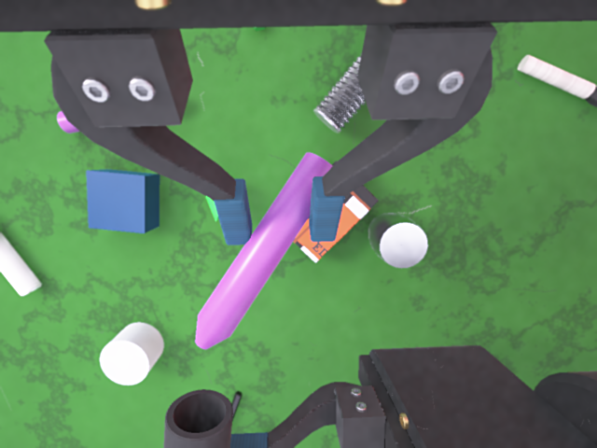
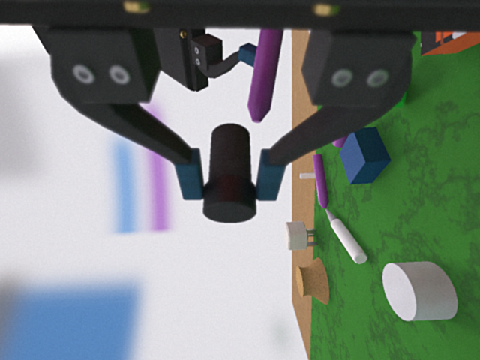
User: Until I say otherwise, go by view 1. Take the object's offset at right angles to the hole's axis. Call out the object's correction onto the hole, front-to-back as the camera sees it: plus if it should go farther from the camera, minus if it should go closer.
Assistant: -14 mm

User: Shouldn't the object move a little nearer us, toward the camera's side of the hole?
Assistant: Yes

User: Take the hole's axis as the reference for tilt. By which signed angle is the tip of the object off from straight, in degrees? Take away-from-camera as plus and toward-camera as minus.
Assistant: -4°

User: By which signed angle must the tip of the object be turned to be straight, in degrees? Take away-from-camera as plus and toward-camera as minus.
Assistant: +4°

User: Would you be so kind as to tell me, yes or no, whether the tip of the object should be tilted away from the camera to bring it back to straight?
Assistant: Yes

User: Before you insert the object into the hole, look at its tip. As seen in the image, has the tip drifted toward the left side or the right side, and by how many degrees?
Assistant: The left side, 30 degrees

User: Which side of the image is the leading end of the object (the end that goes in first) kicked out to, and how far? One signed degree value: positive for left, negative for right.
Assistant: 30°

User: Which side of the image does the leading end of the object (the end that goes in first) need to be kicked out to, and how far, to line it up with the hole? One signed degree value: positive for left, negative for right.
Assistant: -30°

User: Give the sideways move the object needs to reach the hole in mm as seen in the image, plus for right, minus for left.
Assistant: +1 mm

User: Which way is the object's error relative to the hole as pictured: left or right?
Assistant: Left

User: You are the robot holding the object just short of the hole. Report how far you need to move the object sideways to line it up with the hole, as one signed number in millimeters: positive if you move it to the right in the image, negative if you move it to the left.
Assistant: +1 mm
